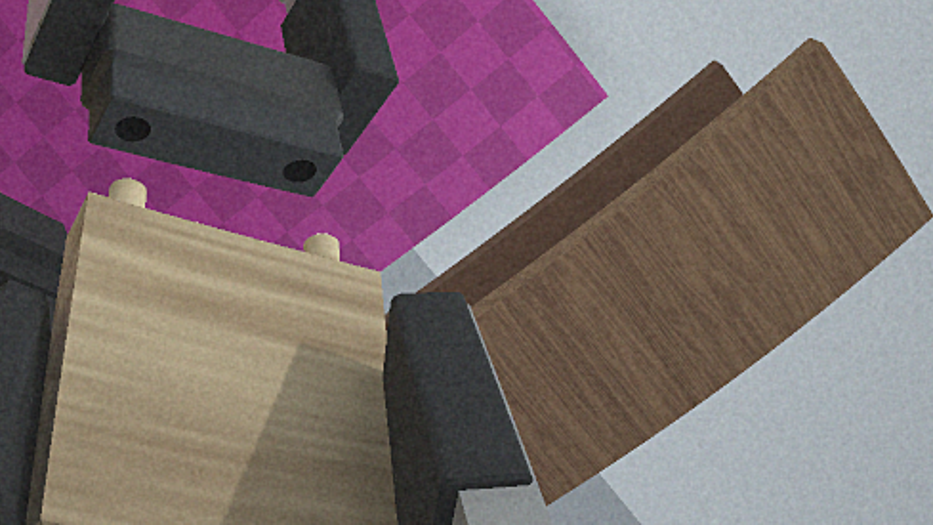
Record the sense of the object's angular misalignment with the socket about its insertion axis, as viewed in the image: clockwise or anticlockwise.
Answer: anticlockwise
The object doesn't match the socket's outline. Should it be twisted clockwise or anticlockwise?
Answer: clockwise
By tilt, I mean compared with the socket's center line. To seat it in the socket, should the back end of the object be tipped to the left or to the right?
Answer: right
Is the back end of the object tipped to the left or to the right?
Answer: left
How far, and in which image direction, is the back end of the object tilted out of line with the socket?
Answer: 5.7° to the left
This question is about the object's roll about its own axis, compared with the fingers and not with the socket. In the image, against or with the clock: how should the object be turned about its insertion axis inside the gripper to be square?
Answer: against the clock
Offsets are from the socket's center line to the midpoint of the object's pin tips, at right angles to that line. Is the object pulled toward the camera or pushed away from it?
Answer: pulled
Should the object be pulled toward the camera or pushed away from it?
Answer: pushed
